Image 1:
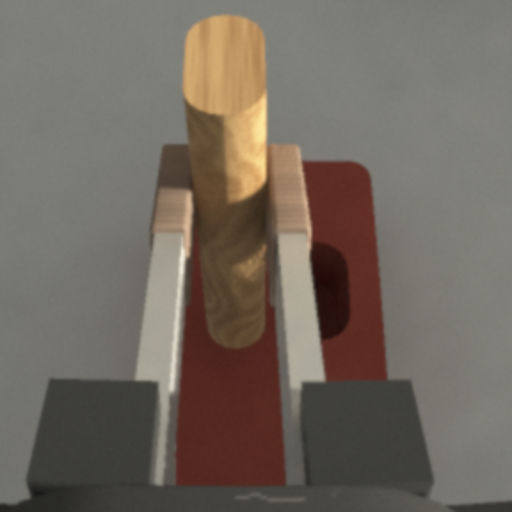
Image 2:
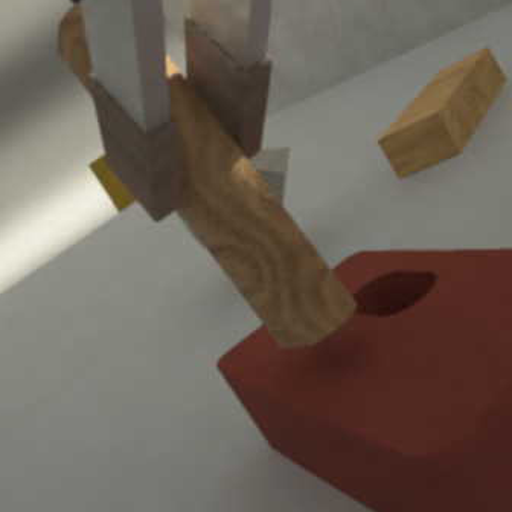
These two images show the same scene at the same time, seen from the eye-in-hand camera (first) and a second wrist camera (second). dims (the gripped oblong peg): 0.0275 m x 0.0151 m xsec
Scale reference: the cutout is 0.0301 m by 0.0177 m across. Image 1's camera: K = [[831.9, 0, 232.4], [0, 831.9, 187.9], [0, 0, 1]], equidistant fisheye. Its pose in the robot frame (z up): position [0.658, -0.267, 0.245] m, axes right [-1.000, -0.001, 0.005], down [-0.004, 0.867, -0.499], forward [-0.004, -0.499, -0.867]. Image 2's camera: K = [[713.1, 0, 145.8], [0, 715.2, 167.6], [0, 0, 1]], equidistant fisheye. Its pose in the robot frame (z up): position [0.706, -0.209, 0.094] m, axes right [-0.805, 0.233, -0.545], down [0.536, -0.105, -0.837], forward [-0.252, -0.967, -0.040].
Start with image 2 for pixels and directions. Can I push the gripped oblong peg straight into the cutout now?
No. Swing the gripped oblong peg's rear end 5° right and 8° towards the camera, pivoting on its leading end. Shift the gripped oblong peg 18.4 mm right and 15.8 mm away from the camera. Then push it straight in.
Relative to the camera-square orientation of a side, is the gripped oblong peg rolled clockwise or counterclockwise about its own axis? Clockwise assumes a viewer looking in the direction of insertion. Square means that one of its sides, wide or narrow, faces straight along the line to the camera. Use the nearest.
counterclockwise
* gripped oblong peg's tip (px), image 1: (236, 303)
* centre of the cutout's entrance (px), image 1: (318, 290)
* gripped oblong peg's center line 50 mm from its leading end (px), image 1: (230, 184)
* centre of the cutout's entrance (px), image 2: (389, 292)
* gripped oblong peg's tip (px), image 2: (317, 326)
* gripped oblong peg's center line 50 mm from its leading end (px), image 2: (180, 145)
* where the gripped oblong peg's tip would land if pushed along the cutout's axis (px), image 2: (335, 355)
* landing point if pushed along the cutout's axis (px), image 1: (235, 314)
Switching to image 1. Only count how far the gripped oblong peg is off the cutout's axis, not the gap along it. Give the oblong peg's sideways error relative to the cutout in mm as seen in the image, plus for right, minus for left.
-21.7 mm
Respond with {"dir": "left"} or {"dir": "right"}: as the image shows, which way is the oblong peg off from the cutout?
{"dir": "left"}
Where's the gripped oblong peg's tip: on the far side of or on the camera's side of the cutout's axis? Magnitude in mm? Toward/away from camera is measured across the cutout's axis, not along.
camera's side, 10.8 mm
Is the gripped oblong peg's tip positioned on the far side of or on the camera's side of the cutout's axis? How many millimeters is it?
camera's side, 10.8 mm
